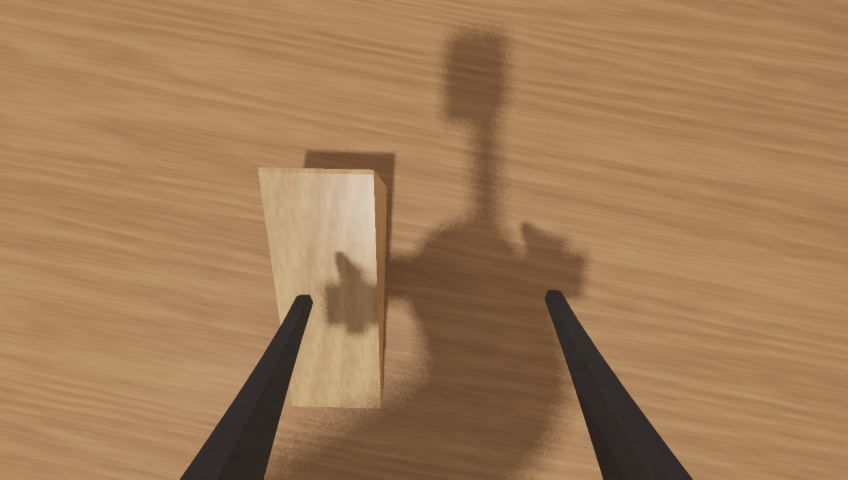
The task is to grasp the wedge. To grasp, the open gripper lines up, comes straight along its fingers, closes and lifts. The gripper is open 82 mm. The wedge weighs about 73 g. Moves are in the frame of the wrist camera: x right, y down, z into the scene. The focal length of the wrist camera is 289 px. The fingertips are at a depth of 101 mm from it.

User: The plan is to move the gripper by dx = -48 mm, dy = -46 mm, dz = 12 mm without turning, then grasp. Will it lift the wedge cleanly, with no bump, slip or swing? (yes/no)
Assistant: no
